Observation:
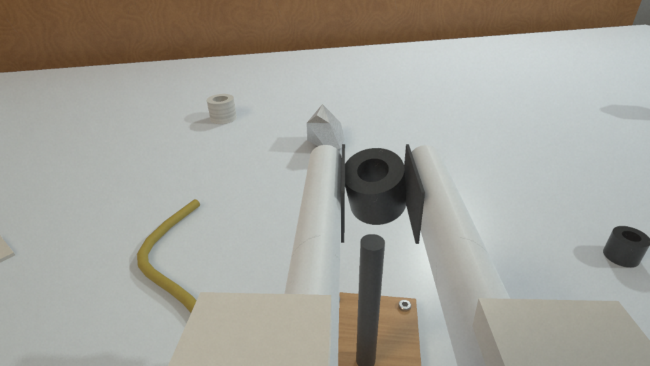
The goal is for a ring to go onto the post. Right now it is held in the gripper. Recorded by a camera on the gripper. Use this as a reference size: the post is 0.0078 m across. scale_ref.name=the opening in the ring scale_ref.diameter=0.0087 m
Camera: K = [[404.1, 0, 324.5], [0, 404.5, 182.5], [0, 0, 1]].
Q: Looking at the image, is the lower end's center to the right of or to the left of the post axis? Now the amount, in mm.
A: Right, 1 mm

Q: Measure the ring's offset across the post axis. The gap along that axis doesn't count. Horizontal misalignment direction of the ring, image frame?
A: right

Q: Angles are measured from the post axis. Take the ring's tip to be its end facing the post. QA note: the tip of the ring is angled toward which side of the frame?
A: Right

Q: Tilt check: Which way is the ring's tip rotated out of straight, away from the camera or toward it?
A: The tip is rotated 17° away from the camera.

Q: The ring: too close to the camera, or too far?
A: Too far
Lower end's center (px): [378, 202]
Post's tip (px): [372, 242]
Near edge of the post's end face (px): [372, 250]
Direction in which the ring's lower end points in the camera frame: [0.20, 0.64, 0.74]
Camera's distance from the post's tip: 13.0 cm
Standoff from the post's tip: 15 mm
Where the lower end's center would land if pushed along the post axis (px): [375, 239]
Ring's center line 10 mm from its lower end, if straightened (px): [379, 173]
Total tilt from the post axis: 18 deg
